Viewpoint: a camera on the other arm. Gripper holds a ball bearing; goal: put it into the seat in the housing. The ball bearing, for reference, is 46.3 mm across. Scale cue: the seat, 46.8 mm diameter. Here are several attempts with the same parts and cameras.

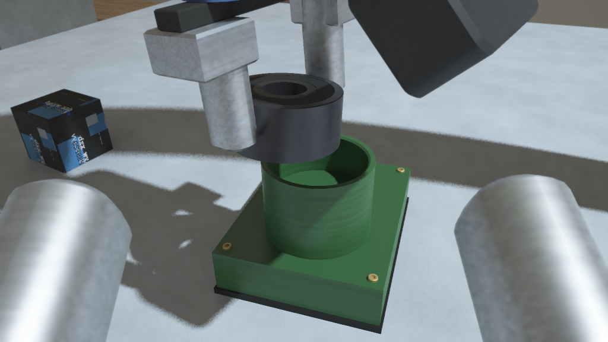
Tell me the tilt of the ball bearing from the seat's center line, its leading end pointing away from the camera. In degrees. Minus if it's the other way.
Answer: -4
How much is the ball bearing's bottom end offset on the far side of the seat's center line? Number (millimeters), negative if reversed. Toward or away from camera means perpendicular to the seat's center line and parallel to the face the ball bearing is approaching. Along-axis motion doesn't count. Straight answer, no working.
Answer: -15.3
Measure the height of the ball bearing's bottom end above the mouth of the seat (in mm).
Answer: 17.7

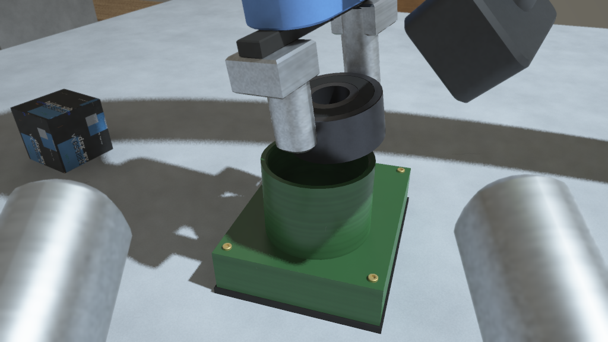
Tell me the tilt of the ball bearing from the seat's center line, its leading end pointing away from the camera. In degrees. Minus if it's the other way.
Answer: 5
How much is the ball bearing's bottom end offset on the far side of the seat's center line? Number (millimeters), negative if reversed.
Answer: 9.6
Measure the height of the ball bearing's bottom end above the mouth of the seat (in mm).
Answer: 6.6

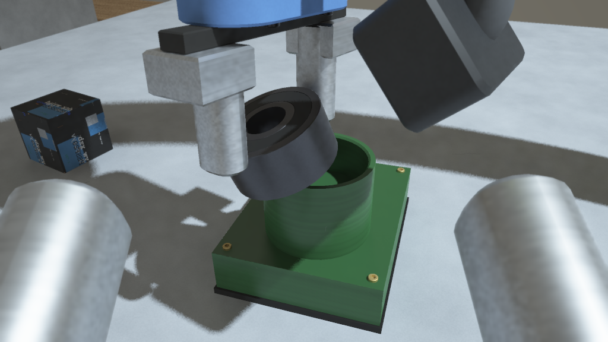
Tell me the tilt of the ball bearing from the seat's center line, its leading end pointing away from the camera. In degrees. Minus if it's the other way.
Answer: 7
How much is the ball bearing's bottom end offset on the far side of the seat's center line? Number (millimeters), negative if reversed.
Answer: -17.4
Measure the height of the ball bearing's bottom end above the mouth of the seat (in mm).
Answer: 8.5

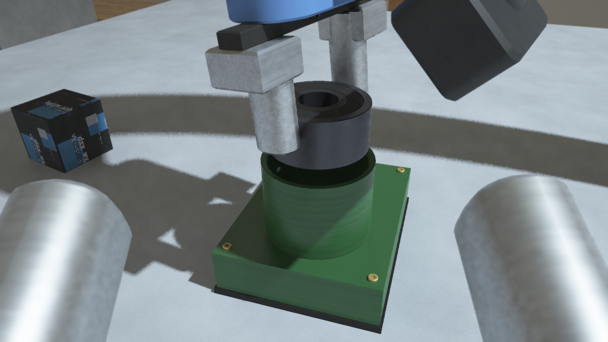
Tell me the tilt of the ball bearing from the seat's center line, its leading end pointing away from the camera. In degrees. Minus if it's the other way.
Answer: 0
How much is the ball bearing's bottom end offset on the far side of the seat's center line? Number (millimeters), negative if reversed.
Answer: 0.0
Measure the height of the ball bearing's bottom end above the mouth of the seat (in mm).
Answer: 7.3

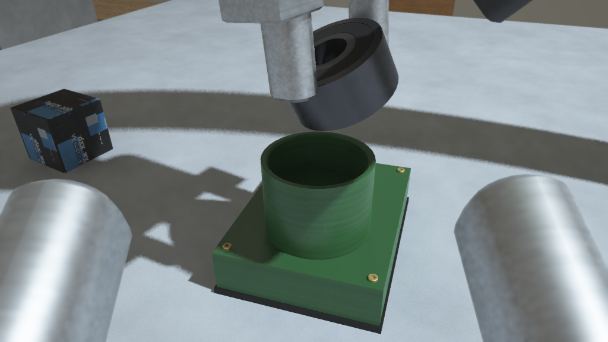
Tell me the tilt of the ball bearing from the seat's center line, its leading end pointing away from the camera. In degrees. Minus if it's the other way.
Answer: 13
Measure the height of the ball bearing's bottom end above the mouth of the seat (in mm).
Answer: 31.5

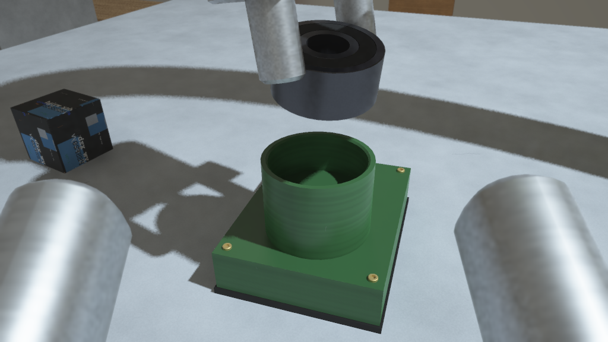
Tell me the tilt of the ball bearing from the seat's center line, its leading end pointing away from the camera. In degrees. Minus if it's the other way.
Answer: 10
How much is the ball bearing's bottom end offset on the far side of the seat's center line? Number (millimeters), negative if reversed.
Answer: 3.9
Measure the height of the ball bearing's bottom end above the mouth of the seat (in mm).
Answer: 31.5

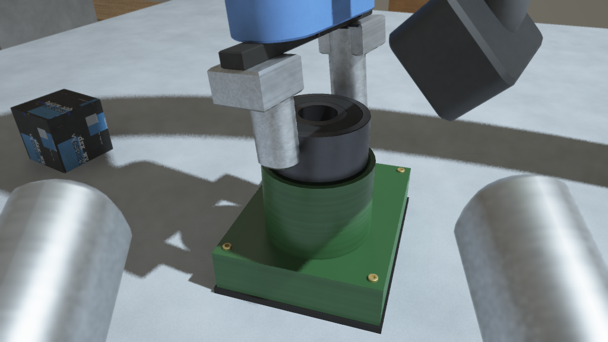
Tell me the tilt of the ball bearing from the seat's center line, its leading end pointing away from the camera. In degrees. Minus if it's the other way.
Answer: 0
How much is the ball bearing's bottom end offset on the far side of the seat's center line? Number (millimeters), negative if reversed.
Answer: 0.0
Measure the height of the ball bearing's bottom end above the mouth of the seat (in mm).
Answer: 0.9

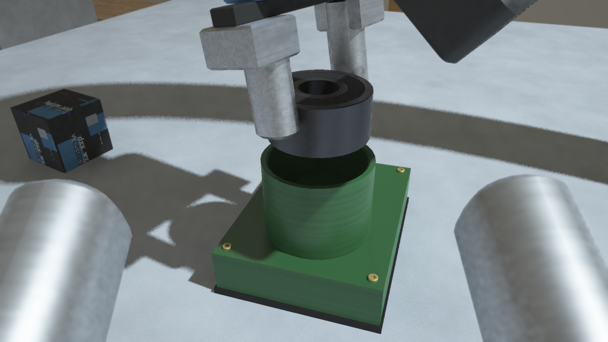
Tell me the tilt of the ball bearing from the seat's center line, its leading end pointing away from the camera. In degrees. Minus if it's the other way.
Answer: 0
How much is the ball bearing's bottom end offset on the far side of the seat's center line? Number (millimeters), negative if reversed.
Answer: -0.1
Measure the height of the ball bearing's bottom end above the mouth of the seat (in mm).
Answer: 12.7
